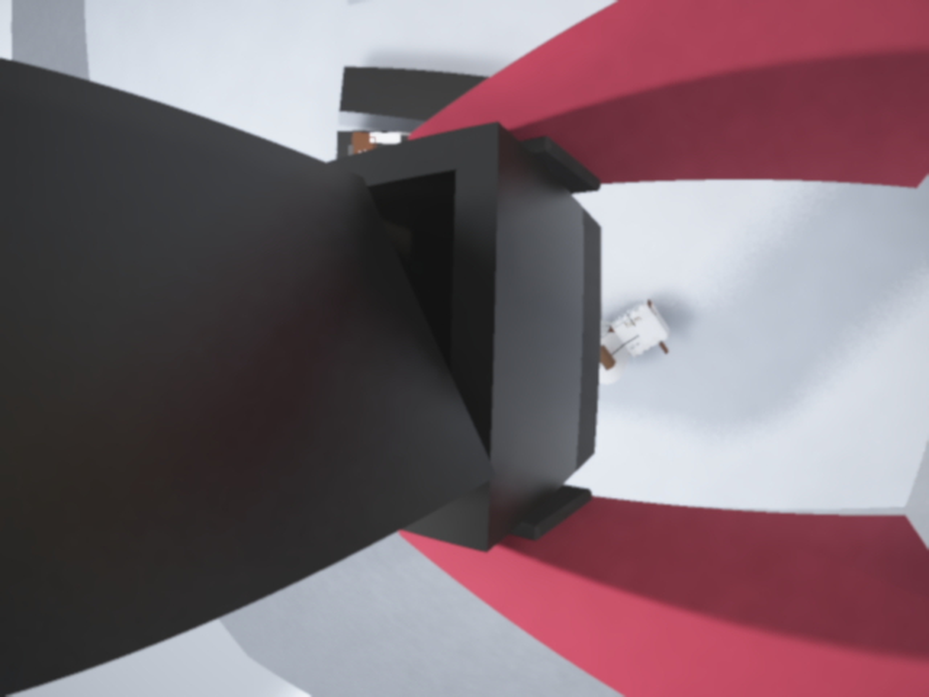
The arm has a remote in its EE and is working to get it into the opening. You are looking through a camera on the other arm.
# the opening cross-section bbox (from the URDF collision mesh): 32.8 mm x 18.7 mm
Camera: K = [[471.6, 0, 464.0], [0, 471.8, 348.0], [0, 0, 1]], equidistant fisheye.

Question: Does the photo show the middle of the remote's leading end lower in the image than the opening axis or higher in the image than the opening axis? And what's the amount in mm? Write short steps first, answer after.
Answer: Leading end at (362, 355), opening at (374, 334)
Gap along the axis ≈ 2.1 mm
Pushed straight in, it lands at (375, 354)
Its miss has a component of 20.7 px down in the image
Scale that way ≈ 9.55 px/mm
Offset = 20.7 / 9.55 = 2.2 mm
So: 2.2 mm lower
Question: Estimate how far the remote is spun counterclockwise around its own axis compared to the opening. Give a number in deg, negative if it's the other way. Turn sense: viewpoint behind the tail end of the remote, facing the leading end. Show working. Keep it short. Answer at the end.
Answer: Across its leading end, its midline runs from (317, 236) to (421, 493)
Matched to the opening, that would run from (368, 210) to (363, 496)
So it's rolled about 30° counterclockwise
So: 30
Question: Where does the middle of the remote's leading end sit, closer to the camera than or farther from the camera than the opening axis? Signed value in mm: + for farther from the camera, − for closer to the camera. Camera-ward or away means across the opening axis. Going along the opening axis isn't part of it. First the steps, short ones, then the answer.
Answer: Leading end at (362, 355), opening at (374, 334)
Gap along the axis ≈ 2.1 mm
Pushed straight in, it lands at (375, 354)
Its miss has a component of 1.4 px closer to the camera
Scale that way ≈ 7.34 px/mm
Offset = 1.4 / 7.34 = 0.2 mm
So: -0.2
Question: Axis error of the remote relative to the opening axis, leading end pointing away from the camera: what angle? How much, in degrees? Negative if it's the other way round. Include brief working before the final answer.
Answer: Leading end at (362, 355)
20 mm back along its center line: (184, 361)
If it were straight, that would be at (184, 361)
The difference has a component of 0.0 px closer to the camera
At about 6.16 px/mm, that's 0.0 / 6.16 = 0.0 mm
Its tail end leans asin(0.0 / 20) = 0° that way
So: 0
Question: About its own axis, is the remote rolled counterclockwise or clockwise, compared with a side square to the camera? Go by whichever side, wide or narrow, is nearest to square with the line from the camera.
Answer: Counterclockwise
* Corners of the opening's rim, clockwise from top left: (320, 196), (456, 169), (447, 502), (314, 469)
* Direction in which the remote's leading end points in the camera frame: [0.48, -0.01, 0.88]
